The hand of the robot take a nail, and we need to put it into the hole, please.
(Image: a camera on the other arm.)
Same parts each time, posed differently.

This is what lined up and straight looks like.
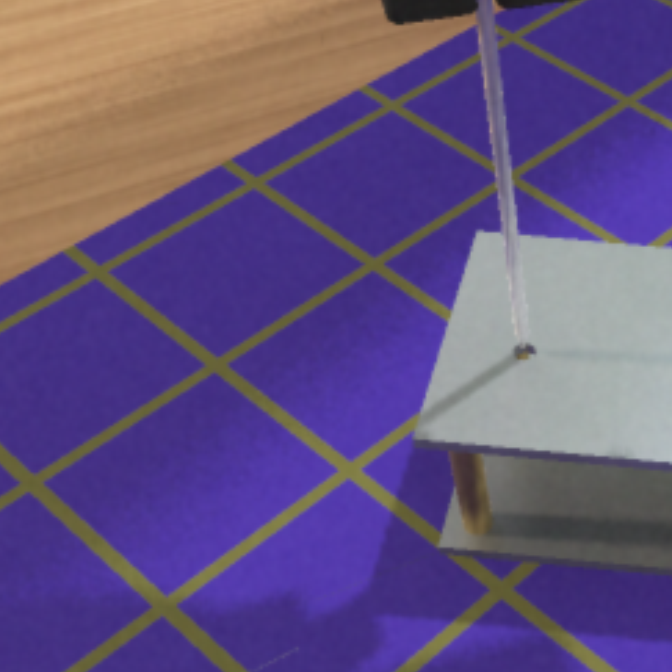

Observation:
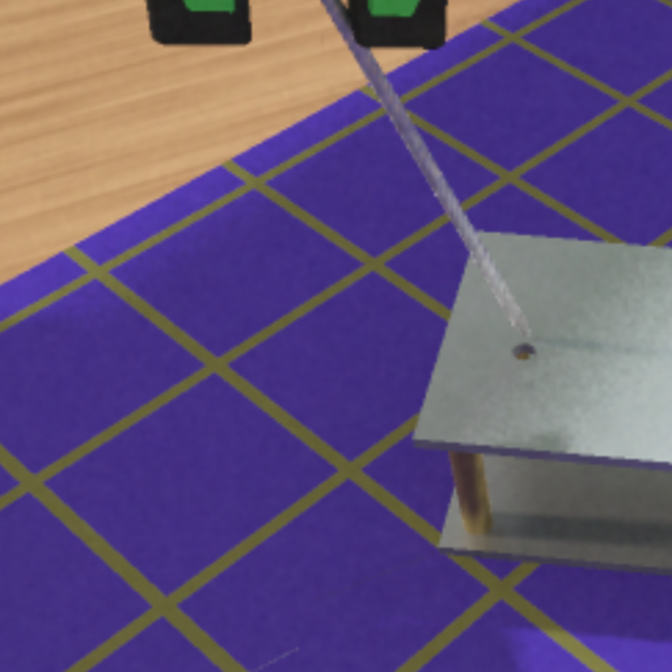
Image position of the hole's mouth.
(524, 351)

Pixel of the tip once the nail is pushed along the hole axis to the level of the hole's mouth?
(529, 339)

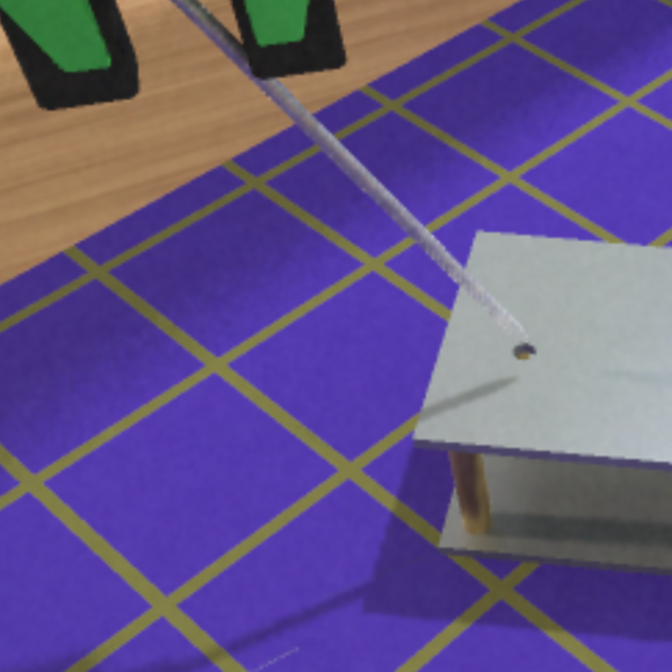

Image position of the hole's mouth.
(524, 351)

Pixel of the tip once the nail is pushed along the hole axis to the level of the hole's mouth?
(531, 367)

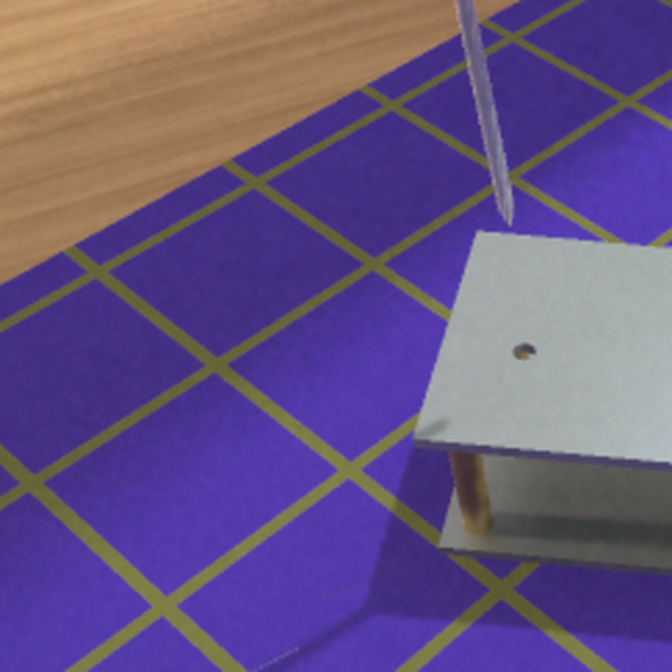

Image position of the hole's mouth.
(524, 351)

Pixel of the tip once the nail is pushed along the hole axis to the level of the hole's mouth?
(526, 367)

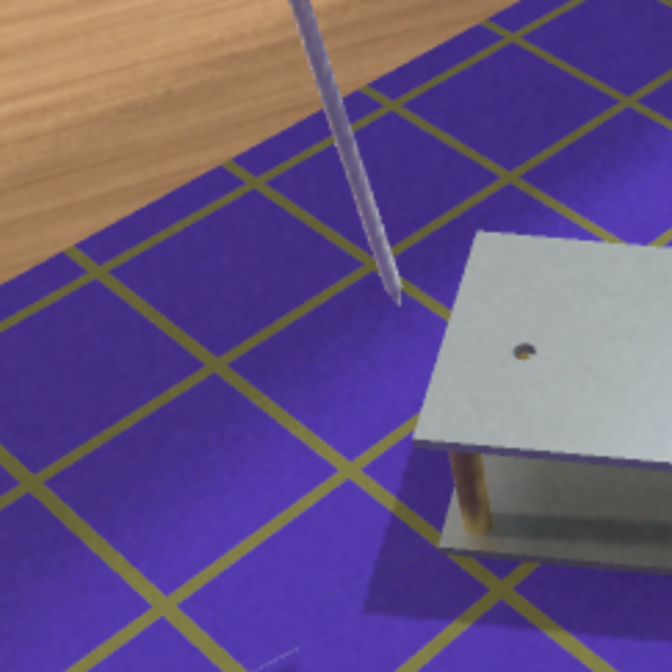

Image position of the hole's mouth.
(524, 351)

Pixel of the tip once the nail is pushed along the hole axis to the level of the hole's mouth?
(427, 433)

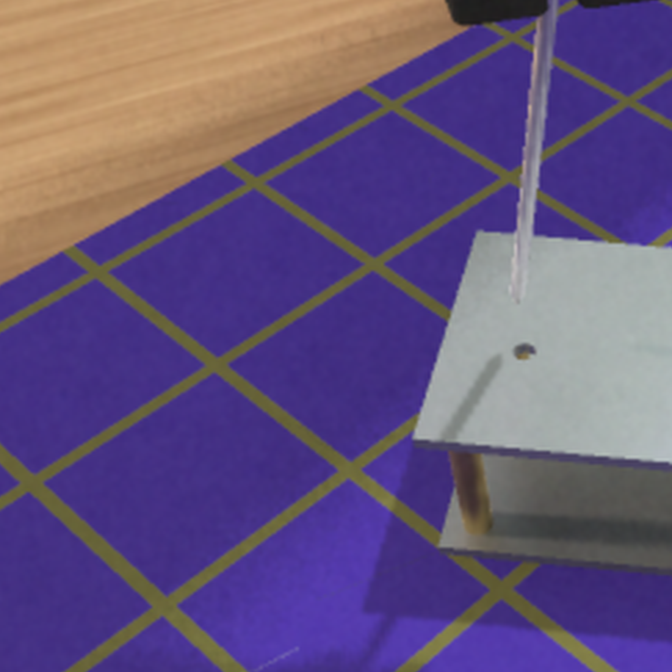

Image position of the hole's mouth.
(524, 351)

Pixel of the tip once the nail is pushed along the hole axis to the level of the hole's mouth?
(520, 340)

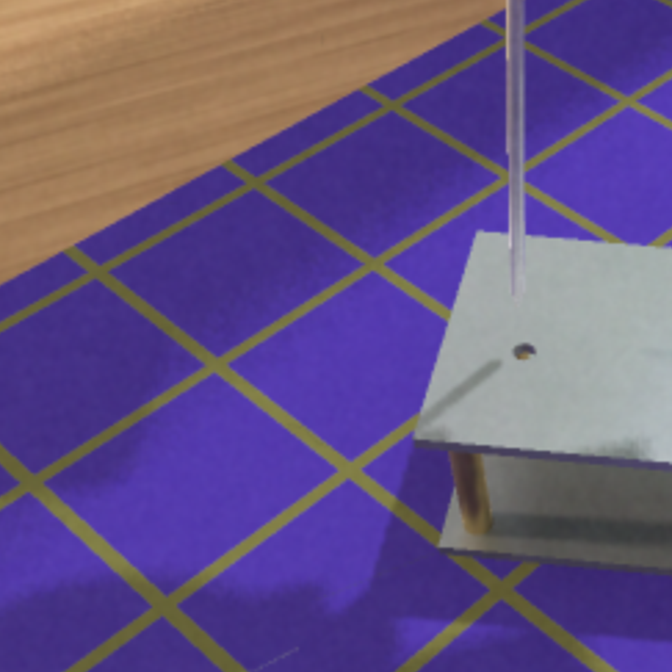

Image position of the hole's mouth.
(524, 351)

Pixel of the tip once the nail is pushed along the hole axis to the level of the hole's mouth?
(522, 345)

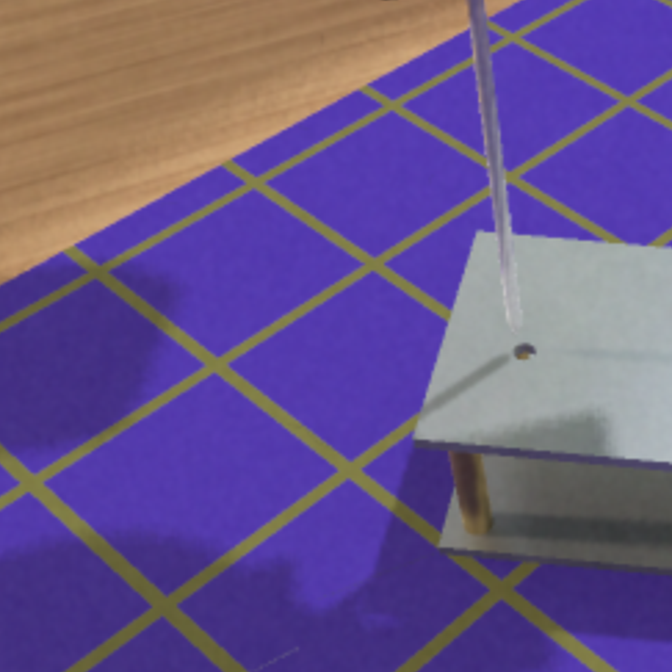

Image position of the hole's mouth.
(524, 351)

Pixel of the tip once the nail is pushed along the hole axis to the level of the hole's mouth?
(518, 349)
